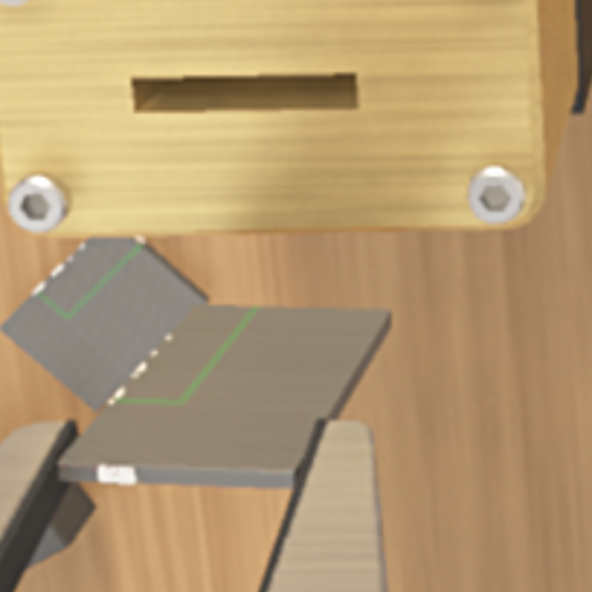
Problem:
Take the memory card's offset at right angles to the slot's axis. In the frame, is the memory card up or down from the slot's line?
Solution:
It's down from the line in the frame.
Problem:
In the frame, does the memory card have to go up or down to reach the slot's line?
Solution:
It has to go up in the frame.
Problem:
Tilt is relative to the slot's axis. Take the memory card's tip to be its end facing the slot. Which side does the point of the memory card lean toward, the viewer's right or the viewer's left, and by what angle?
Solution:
The viewer's right, 4°
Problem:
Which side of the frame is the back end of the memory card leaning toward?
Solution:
Left
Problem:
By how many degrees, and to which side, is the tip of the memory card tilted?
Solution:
4° to the right
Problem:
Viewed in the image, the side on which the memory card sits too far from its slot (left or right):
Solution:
Right
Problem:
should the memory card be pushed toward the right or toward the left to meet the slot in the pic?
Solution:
toward the left
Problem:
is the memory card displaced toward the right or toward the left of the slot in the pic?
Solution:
toward the right
